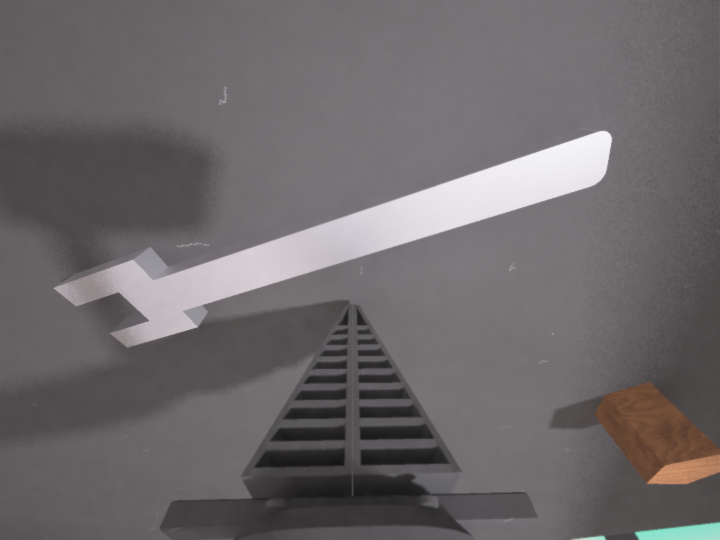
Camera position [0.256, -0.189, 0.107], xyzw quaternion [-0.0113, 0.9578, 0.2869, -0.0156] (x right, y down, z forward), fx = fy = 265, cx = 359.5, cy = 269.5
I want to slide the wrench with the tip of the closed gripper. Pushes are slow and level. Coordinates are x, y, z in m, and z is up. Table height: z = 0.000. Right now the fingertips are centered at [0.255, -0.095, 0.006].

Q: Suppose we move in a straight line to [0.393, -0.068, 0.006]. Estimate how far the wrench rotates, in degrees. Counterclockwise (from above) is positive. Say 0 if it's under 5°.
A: 0
